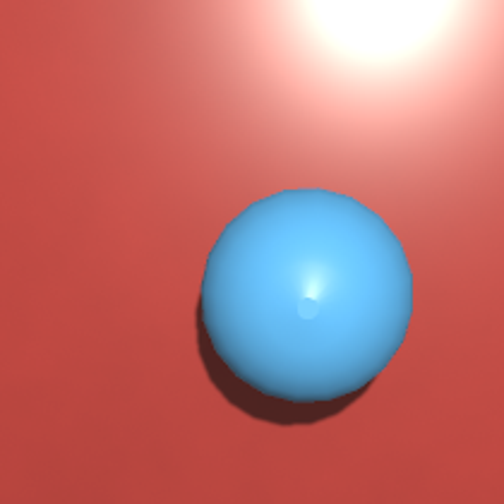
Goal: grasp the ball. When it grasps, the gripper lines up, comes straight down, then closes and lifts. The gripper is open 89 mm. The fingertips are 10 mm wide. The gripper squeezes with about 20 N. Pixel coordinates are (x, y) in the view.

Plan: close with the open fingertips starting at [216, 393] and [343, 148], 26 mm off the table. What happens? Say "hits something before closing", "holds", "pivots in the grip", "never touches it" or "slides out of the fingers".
holds
